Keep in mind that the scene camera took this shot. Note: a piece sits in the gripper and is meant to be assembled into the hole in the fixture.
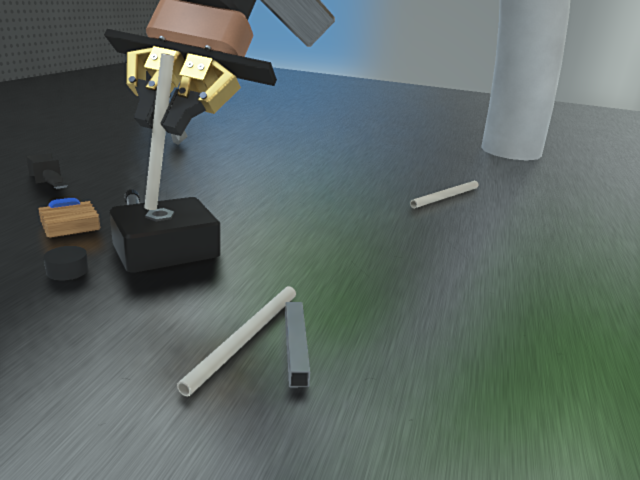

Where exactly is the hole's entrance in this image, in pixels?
[160, 213]

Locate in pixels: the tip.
[150, 207]

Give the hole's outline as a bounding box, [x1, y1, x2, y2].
[152, 210, 167, 216]

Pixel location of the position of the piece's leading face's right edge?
[156, 208]

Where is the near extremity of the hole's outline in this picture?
[160, 216]

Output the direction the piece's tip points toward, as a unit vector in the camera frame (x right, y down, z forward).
[-0.22, 0.91, 0.36]

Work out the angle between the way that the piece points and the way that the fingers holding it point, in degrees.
36°

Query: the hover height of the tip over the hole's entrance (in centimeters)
0.41 cm

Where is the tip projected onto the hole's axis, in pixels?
[159, 208]

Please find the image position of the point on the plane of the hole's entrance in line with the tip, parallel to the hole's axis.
[151, 213]

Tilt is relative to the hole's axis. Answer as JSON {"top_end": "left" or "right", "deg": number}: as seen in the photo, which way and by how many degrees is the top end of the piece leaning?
{"top_end": "right", "deg": 9}

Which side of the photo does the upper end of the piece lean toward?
The right.

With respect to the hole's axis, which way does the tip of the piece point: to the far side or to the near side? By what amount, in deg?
near side, 1°

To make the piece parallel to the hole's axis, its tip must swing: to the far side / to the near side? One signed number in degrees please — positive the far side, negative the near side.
1
